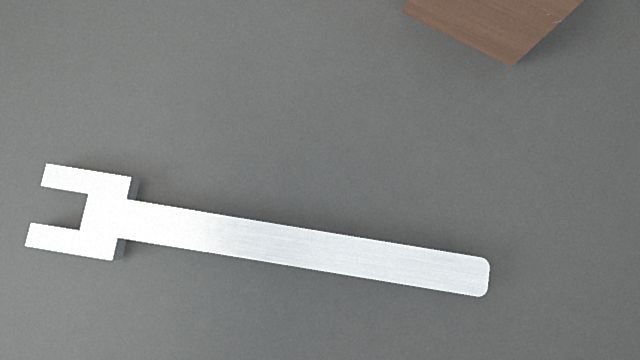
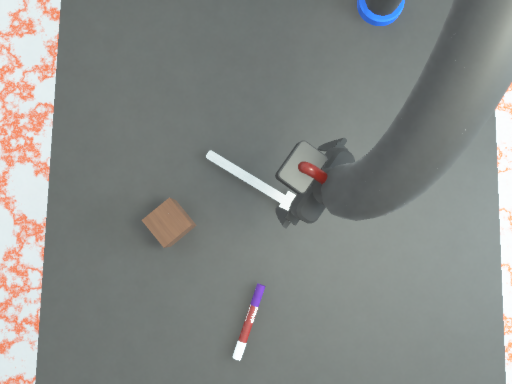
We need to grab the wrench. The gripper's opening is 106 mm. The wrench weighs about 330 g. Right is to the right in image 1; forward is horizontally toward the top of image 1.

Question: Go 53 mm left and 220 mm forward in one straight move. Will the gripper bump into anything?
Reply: No
